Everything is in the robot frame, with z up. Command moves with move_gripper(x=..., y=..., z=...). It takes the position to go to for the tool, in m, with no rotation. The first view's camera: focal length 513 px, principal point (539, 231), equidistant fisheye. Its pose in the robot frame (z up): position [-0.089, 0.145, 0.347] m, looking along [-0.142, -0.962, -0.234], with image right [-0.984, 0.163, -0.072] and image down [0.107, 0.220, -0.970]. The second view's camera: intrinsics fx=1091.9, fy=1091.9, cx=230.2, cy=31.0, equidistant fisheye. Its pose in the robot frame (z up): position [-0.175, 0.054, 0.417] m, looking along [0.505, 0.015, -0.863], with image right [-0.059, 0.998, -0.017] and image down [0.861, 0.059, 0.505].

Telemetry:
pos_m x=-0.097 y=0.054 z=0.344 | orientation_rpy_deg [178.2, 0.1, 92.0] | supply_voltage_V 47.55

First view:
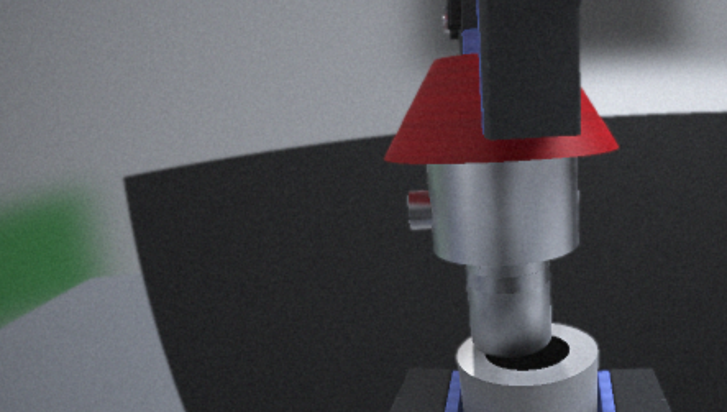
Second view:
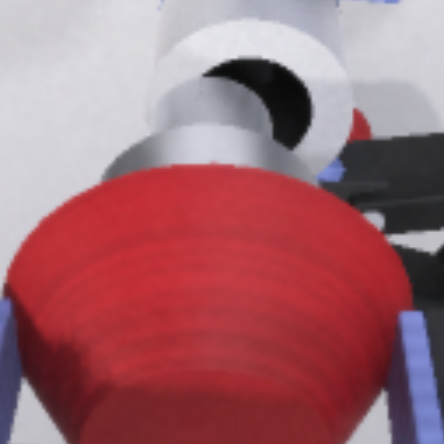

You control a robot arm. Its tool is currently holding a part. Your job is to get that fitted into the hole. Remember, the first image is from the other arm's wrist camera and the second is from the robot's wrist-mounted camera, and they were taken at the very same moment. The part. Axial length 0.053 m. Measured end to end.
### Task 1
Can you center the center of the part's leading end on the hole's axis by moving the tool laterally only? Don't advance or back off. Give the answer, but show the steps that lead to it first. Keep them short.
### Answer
Now at x=-0.097 y=0.054 z=0.344
Move by x=-0.002 y=0.005 z=0.000
x: -0.097 - 0.002 = -0.099
y: 0.054 + 0.005 = 0.059
z: 0.344 + 0.000 = 0.344
Answer: move_gripper(x=-0.099, y=0.059, z=0.344)
